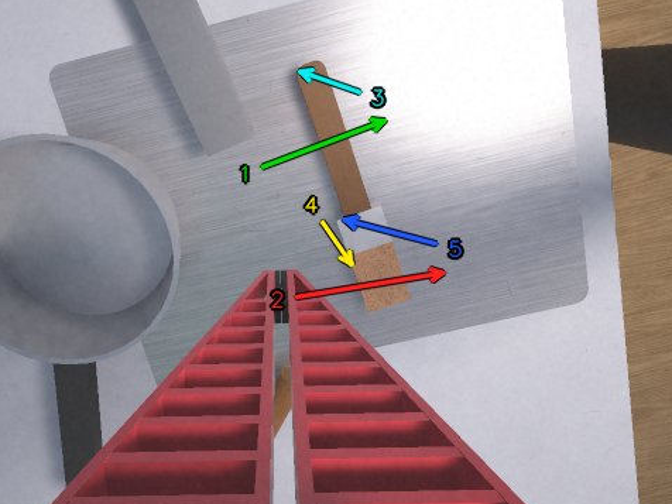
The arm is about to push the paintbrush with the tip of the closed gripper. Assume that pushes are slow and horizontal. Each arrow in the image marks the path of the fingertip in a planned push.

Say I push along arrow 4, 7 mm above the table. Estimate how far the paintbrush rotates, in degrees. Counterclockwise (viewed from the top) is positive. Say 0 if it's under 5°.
0
